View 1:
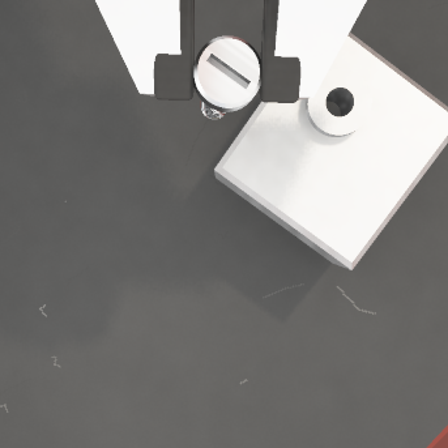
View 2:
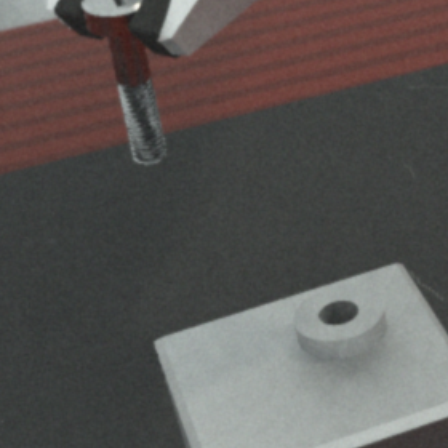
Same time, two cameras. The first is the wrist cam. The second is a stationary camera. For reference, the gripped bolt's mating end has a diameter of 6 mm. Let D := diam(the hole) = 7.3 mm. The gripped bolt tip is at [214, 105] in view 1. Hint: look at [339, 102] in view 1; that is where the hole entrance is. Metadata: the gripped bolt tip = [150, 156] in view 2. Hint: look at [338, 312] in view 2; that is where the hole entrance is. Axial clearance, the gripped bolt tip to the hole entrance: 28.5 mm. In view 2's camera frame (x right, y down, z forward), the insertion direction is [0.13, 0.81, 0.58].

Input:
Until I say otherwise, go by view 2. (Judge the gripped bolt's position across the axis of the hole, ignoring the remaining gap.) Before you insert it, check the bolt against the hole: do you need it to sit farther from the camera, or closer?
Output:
Closer

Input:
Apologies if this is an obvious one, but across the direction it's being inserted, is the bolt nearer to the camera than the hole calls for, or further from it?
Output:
further

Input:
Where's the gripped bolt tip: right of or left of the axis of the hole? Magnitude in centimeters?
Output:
2.54 cm left

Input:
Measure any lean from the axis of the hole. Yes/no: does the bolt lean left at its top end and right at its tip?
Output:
no

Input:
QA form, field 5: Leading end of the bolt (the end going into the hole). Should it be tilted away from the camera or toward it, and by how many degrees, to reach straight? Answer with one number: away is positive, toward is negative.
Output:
-4°
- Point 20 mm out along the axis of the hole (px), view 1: [356, 85]
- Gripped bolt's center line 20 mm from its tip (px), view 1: [222, 85]
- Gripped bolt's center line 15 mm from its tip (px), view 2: [134, 81]
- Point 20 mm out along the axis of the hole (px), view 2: [318, 218]
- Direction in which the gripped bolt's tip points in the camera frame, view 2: [0.06, 0.78, 0.63]
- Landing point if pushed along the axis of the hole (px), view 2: [187, 287]
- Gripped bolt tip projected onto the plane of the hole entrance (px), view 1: [215, 125]

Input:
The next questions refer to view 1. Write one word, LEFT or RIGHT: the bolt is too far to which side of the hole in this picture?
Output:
LEFT

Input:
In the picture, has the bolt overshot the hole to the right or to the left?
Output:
It has overshot to the left.
